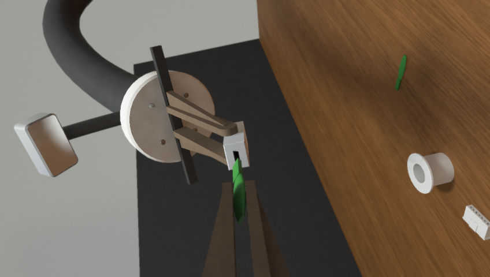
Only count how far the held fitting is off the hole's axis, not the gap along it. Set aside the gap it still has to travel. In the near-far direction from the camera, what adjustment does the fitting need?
Move it nearer the camera.
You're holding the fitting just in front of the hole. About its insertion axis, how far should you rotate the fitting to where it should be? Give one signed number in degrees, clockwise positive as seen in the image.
-37°
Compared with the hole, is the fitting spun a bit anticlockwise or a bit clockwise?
clockwise
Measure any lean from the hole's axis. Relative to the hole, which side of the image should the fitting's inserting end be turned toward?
Right
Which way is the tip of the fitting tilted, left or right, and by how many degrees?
Left, 2 degrees
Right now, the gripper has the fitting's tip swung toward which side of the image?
Left
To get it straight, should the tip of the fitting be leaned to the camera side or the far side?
Lean it 3° to the far side.
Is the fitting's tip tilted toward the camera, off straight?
Yes.
